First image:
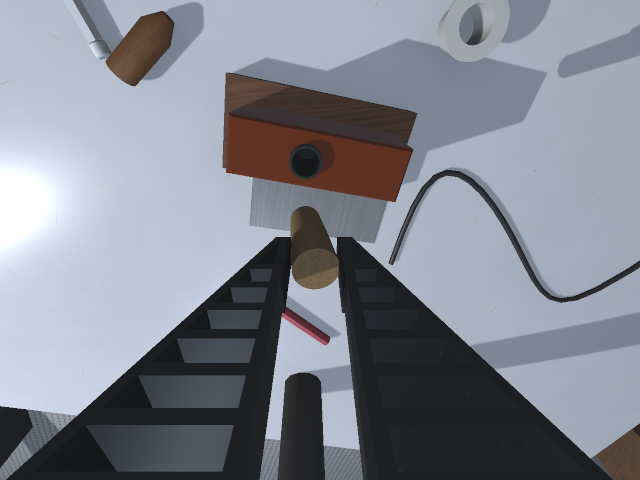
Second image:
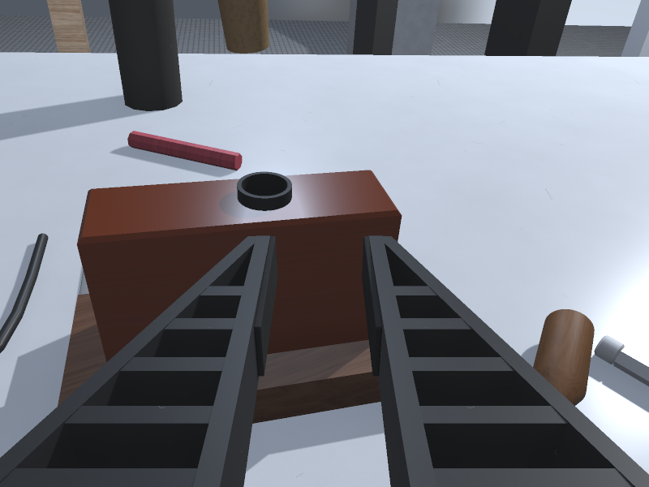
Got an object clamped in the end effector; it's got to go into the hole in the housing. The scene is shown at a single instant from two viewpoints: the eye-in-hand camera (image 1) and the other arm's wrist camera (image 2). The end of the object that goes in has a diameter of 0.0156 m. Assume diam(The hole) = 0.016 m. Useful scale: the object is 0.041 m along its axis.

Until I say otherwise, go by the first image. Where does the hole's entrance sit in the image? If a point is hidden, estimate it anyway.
(305, 162)

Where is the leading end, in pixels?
(305, 219)

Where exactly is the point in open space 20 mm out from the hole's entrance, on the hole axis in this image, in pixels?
(305, 173)

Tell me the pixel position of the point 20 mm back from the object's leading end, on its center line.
(309, 240)

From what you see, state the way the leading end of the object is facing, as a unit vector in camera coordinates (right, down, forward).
[-0.12, -0.47, 0.87]

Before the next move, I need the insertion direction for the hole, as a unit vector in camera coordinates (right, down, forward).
[-0.02, -0.49, 0.87]

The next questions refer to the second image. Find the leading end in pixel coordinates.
(248, 46)

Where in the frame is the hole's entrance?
(264, 184)

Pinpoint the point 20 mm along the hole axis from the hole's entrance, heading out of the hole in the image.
(264, 130)

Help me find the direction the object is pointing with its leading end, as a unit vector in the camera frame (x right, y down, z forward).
[0.03, 0.79, 0.62]

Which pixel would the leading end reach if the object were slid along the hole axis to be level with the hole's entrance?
(251, 165)

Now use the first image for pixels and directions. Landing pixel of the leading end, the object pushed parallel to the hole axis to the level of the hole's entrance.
(305, 189)

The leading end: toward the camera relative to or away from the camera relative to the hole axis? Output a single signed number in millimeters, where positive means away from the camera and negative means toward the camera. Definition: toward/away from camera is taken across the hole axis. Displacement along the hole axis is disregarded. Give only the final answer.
15.3

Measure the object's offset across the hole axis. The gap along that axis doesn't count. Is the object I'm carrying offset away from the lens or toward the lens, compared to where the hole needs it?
It's offset away from the lens.

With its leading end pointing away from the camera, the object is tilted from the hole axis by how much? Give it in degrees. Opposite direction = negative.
1.0

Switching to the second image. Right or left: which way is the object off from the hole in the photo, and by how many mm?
Left, 4.6 mm

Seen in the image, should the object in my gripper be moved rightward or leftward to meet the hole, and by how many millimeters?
Rightward, 4.6 mm
